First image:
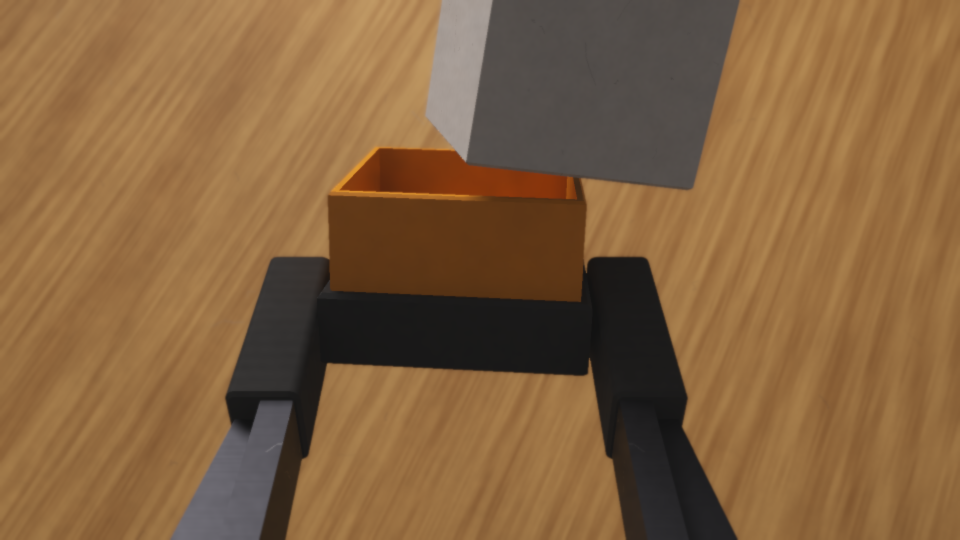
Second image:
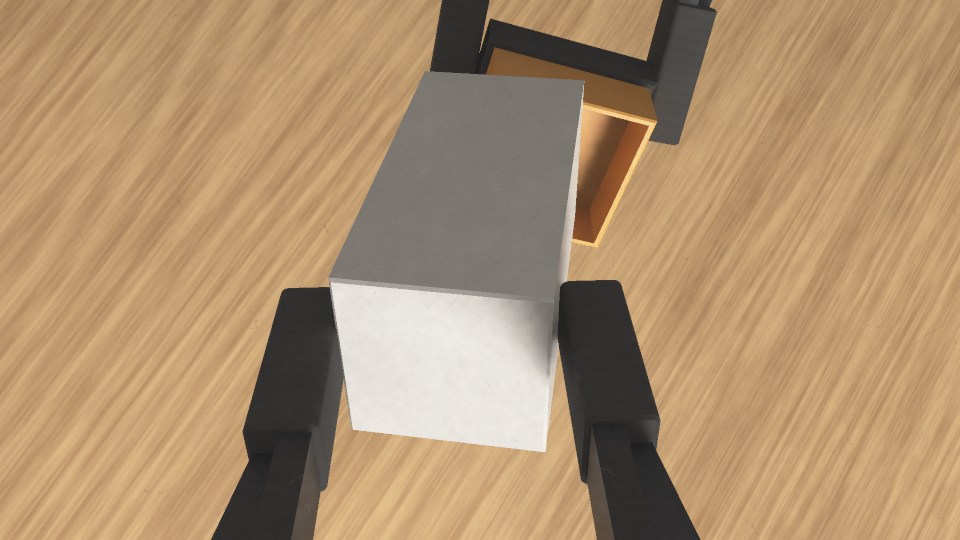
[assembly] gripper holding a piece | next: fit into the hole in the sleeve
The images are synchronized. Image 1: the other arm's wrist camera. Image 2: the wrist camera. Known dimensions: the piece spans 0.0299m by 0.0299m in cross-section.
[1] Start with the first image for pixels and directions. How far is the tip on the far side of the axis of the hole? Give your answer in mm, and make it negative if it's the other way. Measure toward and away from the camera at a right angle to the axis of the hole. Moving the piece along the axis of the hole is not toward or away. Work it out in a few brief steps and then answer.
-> The first image: tip at (547, 152), hole at (466, 170)
The second image: tip at (503, 144), hole at (549, 170)
Let g be the gap along the axis, d the offset away from the first image's camera, and s the offset to the right in the first image
s ≈ 11.5 mm
In the first image it looks 2.7 mm out along the axis: 0.98 g + 0.2 d - 0.01 s = 2.7
In the second image it looks -5.8 mm out along the axis: 0.56 g + 0.78 d - 0.29 s = -5.8
Solving: g = 4.1 mm, d = -6.1 mm
Answer: -6.1
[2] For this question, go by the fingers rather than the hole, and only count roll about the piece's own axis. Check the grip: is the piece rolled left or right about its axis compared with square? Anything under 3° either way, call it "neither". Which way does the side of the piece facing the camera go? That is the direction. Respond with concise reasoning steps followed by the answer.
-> Across its tip, its midline runs from (445, 139) to (643, 163)
Square in the fingers, that would run from (445, 139) to (643, 163)
So it's rolled about 0°
Answer: neither
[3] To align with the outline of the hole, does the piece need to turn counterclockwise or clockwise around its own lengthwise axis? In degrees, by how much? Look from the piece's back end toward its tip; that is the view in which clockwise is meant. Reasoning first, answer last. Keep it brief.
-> Across its tip, its midline runs from (445, 139) to (643, 163)
Matched to the hole, that would run from (444, 134) to (650, 170)
So it's rolled about 16° counterclockwise
Answer: clockwise, 16°
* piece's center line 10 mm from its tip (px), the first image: (561, 79)
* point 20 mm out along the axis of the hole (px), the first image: (468, 30)
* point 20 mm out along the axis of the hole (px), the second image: (553, 229)
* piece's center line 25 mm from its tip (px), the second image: (484, 216)
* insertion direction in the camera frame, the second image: [0.03, -0.64, 0.77]
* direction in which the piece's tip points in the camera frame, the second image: [0.16, -0.61, 0.78]
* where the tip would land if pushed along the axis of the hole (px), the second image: (503, 133)
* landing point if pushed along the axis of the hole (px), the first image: (546, 181)
